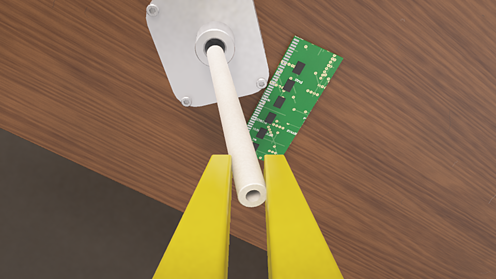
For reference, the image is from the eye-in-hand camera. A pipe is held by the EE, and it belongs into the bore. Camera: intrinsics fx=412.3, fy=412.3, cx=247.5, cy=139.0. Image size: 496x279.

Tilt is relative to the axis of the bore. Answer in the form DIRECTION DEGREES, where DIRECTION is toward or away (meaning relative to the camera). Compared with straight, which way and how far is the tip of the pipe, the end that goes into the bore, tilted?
away 2
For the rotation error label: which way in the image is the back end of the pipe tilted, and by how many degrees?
Right, 7°
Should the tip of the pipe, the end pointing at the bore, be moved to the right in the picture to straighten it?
Yes
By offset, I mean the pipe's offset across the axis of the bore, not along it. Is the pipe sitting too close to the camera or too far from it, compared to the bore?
Too far
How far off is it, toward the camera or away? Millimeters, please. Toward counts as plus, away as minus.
-1.4 mm
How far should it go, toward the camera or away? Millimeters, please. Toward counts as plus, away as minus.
+1.4 mm
